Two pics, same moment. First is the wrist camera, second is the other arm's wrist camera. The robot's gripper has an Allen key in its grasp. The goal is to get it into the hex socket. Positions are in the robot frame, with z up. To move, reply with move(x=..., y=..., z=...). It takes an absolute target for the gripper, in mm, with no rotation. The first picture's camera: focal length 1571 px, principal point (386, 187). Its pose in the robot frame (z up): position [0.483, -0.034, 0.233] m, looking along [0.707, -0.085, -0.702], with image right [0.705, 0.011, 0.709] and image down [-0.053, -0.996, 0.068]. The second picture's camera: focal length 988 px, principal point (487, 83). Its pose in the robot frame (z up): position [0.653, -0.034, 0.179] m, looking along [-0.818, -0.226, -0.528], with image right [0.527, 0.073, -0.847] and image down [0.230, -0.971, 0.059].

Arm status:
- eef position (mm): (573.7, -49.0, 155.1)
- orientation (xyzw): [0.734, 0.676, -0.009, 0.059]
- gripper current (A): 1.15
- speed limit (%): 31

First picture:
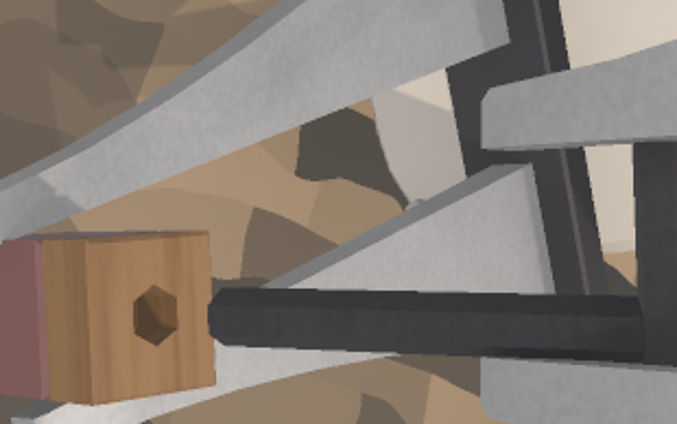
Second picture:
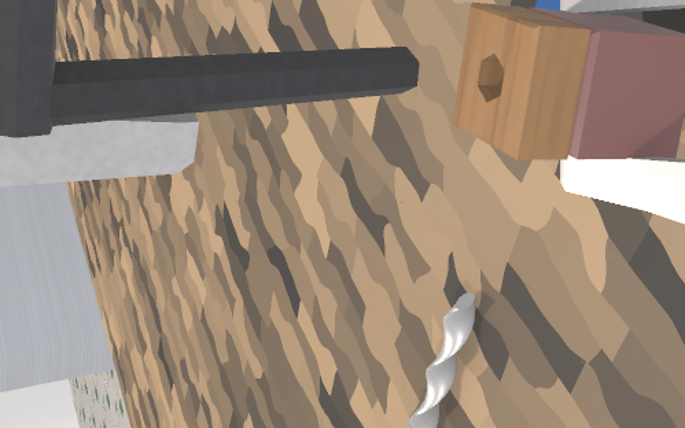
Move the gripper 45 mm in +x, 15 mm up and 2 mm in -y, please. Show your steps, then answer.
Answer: Now at (573.7, -49.0, 155.1)
Move by (45.0, -2.0, 15.0)
x: 573.7 + 45.0 = 618.7
y: -49.0 - 2.0 = -51.0
z: 155.1 + 15.0 = 170.1
Answer: move(x=618.7, y=-51.0, z=170.1)
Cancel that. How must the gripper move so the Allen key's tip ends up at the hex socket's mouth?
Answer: move(x=574.4, y=-50.3, z=145.2)
